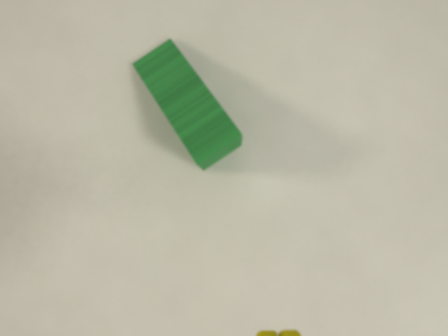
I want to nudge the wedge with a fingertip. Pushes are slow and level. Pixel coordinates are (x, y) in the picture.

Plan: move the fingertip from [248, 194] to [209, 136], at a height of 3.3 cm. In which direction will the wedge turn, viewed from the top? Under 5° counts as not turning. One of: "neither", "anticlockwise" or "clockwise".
neither
